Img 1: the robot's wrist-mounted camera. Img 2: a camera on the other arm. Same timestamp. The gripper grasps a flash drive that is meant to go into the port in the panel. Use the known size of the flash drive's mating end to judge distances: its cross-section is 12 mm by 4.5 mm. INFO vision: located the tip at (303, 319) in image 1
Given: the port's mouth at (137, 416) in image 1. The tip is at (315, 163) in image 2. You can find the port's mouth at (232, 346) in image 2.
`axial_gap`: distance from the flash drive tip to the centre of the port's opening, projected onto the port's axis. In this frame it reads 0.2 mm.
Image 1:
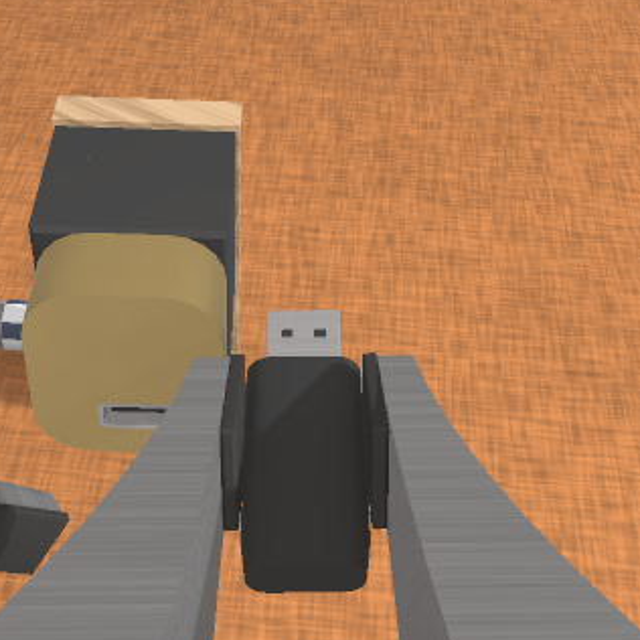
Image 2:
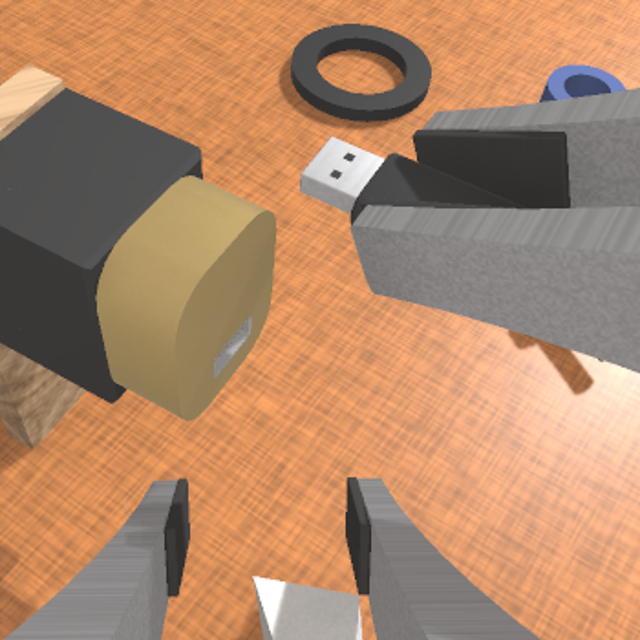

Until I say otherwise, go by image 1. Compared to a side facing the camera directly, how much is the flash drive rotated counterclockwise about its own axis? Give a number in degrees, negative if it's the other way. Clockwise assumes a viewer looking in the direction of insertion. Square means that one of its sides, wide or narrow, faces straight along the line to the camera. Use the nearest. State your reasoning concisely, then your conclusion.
Across its tip, its midline runs from (267, 319) to (339, 319)
Square to the camera, that would run from (267, 319) to (339, 319)
So it's rolled about 0°
Final answer: 0
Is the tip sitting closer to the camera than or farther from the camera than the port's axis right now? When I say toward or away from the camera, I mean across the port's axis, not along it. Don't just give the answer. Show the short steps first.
Image 1: tip at (303, 319), port at (137, 416)
Image 2: tip at (315, 163), port at (232, 346)
Let g be the gap along the axis, d the offset away from image 1's camera, and s the offset to the right in image 1
s ≈ 27.4 mm
In image 1 it looks -19.1 mm out along the axis: 0.75 g + 0.66 d - 0.06 s = -19.1
In image 2 it looks -37.9 mm across the axis (down is positive): 0.59 d - 0.81 s = -37.9
Solving: g = 0.2 mm, d = -26.6 mm
Final answer: closer
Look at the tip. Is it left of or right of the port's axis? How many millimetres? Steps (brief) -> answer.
Tip at (303, 319), port at (137, 416)
Gap along the axis ≈ 0.2 mm
Pushed straight in, it lands at (303, 318)
Its miss has a component of 158.3 px right
Scale that way ≈ 5.78 px/mm
Offset = 158.3 / 5.78 = 27.4 mm
Final answer: right, 27.4 mm
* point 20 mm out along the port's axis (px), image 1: (126, 505)
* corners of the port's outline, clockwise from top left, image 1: (102, 406), (171, 408), (172, 426), (104, 424)
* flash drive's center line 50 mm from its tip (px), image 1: (305, 573)
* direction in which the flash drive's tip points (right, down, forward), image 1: [-0.01, -0.67, 0.74]
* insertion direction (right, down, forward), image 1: [-0.01, -0.67, 0.74]
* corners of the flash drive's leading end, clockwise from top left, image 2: (331, 135), (329, 154), (298, 192), (300, 173)
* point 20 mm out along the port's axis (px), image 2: (320, 391)
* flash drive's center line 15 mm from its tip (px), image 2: (385, 194)
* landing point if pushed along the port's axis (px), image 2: (314, 163)
